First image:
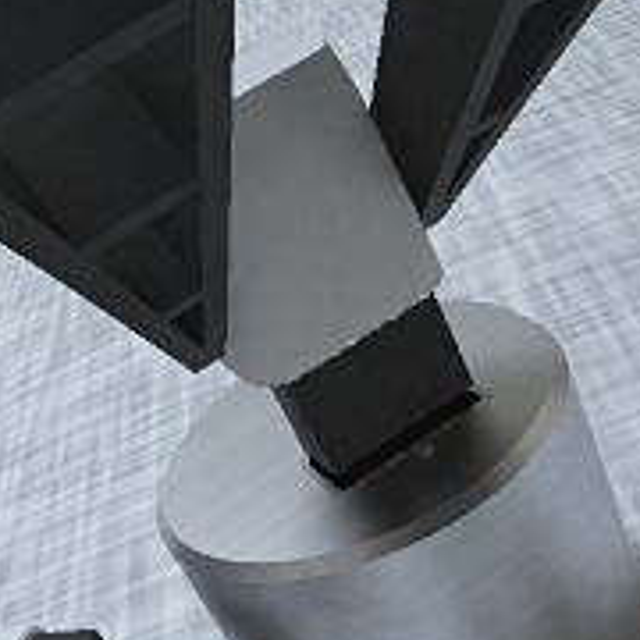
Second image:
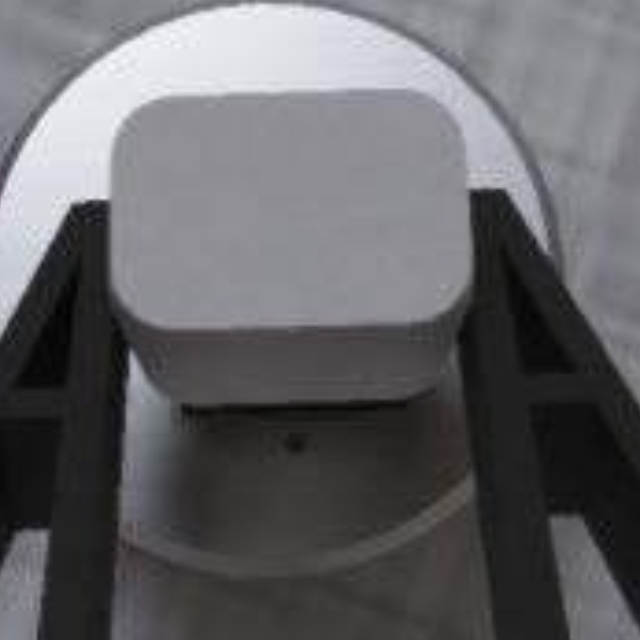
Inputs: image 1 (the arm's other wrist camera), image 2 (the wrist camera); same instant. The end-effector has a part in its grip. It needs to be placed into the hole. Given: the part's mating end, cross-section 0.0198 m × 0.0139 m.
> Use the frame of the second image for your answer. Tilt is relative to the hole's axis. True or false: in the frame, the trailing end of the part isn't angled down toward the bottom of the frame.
True
